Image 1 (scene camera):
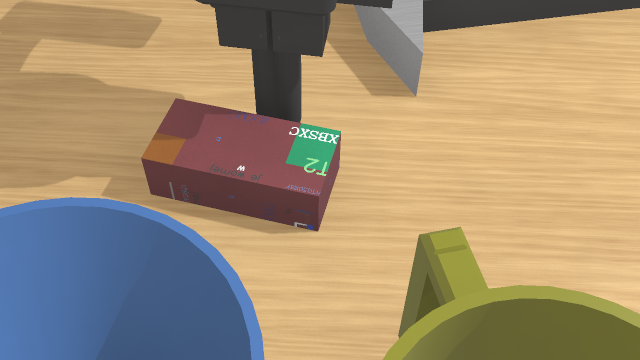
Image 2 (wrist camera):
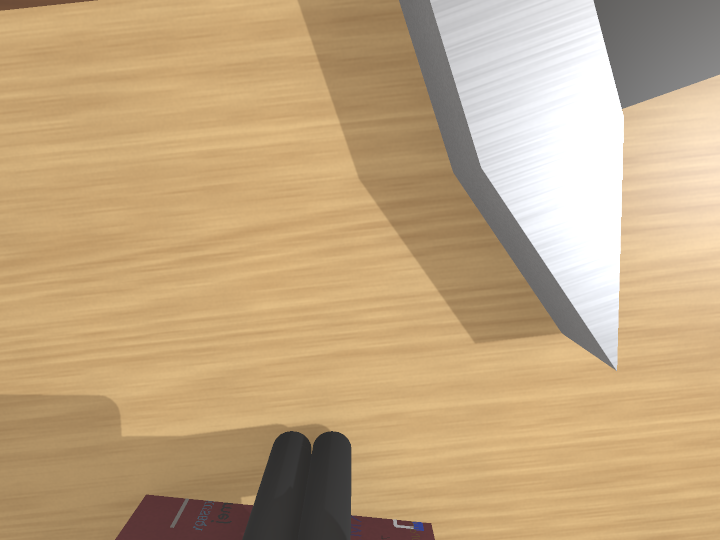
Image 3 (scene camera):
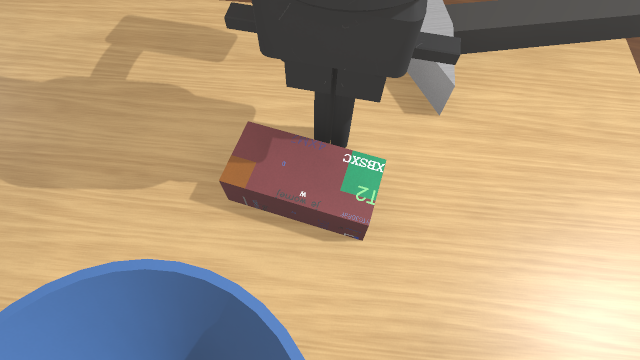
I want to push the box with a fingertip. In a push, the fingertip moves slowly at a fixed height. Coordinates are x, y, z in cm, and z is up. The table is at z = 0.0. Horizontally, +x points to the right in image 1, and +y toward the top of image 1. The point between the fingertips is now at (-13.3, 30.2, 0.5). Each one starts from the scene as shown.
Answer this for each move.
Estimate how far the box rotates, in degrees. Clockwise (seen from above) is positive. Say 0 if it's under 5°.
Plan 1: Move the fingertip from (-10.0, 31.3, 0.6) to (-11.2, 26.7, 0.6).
23
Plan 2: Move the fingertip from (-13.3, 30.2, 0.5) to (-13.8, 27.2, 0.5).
13
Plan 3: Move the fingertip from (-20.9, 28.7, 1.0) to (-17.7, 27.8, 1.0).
0
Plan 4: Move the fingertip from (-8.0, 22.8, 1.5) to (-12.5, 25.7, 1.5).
0
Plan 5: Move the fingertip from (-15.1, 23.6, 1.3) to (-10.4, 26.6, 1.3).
-32
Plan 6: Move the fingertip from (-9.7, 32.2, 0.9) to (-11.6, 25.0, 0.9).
41
